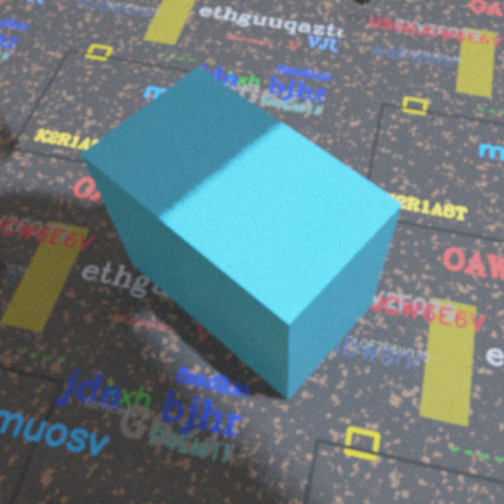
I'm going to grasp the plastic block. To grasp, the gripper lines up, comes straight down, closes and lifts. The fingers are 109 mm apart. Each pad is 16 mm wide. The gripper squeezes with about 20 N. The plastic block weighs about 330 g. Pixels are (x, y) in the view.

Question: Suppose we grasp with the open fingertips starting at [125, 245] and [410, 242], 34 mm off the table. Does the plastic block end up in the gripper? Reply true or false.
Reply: false
